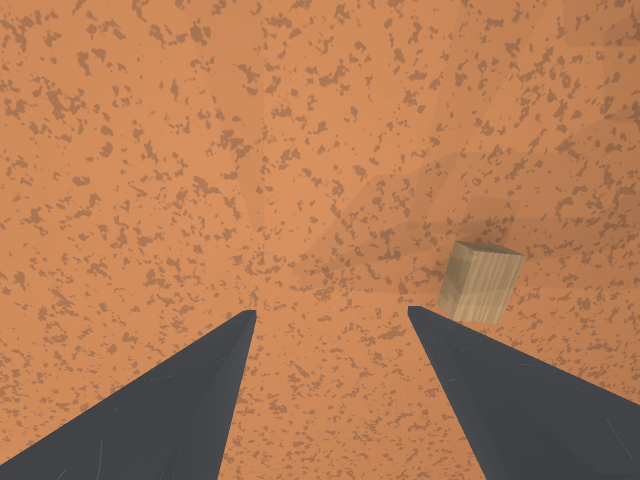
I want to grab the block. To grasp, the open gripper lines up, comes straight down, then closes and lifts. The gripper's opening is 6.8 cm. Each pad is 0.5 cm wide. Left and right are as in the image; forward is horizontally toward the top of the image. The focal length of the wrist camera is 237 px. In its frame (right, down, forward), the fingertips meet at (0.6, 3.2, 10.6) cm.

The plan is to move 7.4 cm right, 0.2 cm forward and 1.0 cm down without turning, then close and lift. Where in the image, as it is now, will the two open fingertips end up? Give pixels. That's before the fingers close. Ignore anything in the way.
(411, 293) and (544, 290)

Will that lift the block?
Yes

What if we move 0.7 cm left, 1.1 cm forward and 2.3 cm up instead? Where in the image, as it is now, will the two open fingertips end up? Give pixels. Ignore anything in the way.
(218, 325) and (418, 320)

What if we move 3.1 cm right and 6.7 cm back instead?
(325, 420) and (450, 415)

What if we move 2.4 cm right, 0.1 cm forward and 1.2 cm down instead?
(310, 295) and (445, 292)

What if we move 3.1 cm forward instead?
(250, 246) and (416, 244)
